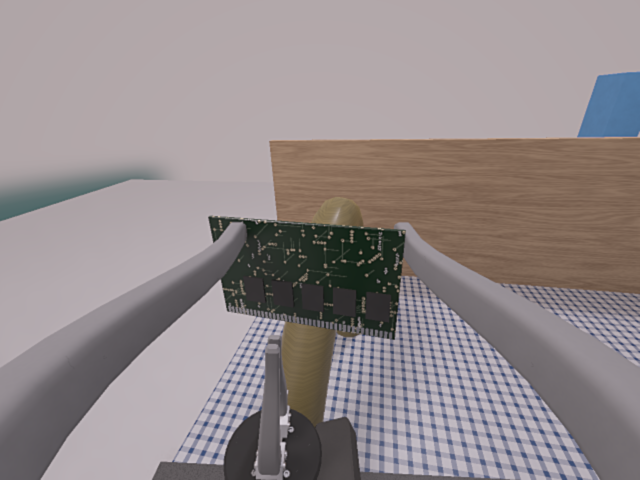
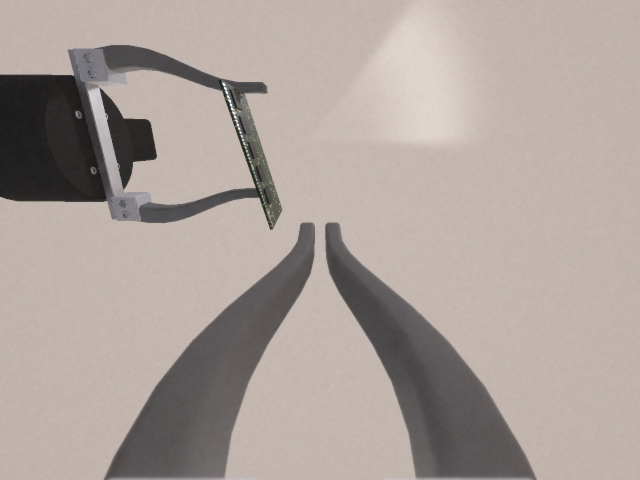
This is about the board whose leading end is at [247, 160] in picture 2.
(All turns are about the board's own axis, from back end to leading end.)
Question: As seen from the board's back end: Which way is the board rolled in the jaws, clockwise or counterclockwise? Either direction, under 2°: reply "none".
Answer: Clockwise
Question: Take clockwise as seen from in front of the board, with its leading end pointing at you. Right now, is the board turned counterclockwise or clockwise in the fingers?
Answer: Counterclockwise
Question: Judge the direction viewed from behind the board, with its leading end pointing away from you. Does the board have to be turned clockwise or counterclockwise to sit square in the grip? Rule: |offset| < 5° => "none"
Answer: Counterclockwise
